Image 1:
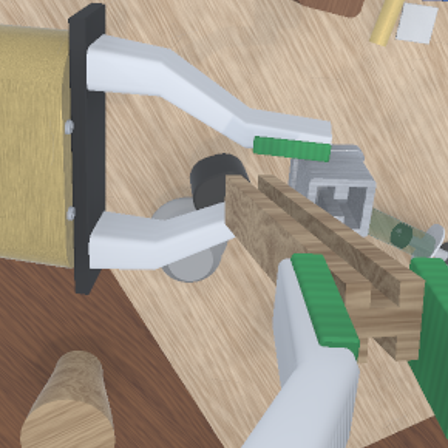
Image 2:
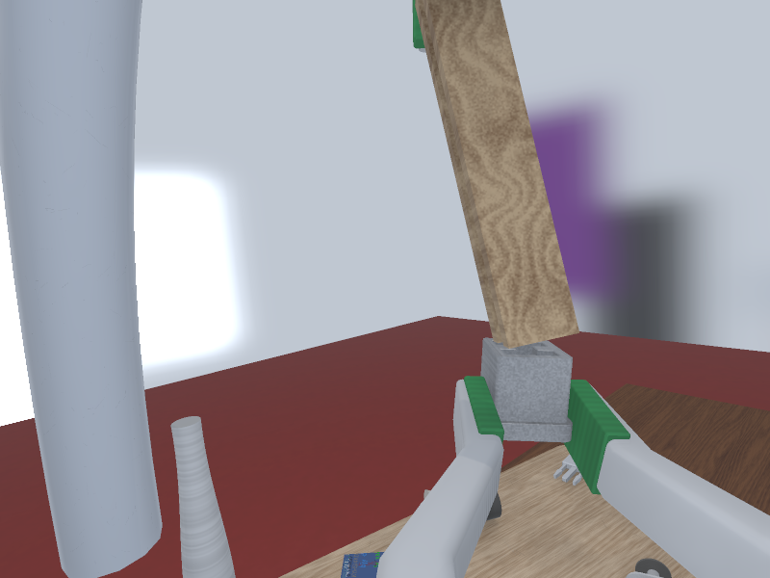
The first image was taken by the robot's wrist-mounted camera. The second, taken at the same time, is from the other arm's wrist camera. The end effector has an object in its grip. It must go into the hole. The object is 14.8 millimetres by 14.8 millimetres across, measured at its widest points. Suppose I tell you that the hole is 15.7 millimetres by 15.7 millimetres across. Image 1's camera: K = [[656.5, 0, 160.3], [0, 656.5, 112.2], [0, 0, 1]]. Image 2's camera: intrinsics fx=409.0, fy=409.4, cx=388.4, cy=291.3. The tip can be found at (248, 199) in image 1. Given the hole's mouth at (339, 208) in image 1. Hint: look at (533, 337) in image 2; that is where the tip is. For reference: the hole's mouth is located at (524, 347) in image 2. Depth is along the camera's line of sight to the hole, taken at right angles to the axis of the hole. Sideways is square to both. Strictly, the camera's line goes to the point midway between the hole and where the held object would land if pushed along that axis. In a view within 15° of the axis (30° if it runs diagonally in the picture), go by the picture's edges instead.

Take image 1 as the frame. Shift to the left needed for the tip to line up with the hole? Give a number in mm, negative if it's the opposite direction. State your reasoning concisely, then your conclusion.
Tip at (248, 199), hole at (339, 208)
Gap along the axis ≈ 10.7 mm
Pushed straight in, it lands at (244, 182)
Its miss has a component of 79.8 px to the left
Scale that way ≈ 3.15 px/mm
Offset = 79.8 / 3.15 = 25.3 mm
=> -25.3
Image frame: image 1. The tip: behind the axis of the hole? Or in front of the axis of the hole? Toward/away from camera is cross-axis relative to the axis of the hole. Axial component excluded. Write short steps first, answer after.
Image 1: tip at (248, 199), hole at (339, 208)
Image 2: tip at (533, 337), hole at (524, 347)
Let g be the gap along the axis, d the offset away from image 1's camera, and s the offset to the right in image 1
s ≈ -25.4 mm
In image 1 it looks -13.0 mm out along the axis: 0.55 g + 0.83 d + 0.09 s = -13.0
In image 2 it looks 2.5 mm out along the axis: 0.97 g + 0.16 d + 0.18 s = 2.5
Solving: g = 10.6 mm, d = -19.9 mm
=> In front
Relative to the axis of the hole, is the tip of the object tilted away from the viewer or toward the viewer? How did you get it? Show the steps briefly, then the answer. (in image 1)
Tip at (248, 199)
50 mm back along its center line: (309, 254)
If it were straight, that would be at (273, 305)
The difference has a component of 31.4 px toward the viewer
At about 3.6 px/mm, that's 31.4 / 3.6 = 8.7 mm
Its tail end leans asin(8.7 / 50) = 10° that way, so its tip points away from the viewer
=> Away
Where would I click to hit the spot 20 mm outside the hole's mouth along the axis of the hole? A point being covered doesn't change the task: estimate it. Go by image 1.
(355, 243)
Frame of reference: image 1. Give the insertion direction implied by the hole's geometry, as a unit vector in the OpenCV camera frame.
[0.01, -0.37, 0.93]
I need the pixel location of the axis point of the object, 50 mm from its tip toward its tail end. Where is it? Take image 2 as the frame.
(482, 122)
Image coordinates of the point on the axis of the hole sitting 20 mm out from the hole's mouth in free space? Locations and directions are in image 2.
(529, 282)
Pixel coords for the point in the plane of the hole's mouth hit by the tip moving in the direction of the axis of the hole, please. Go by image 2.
(529, 383)
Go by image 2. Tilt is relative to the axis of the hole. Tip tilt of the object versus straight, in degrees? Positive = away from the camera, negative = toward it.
-4°
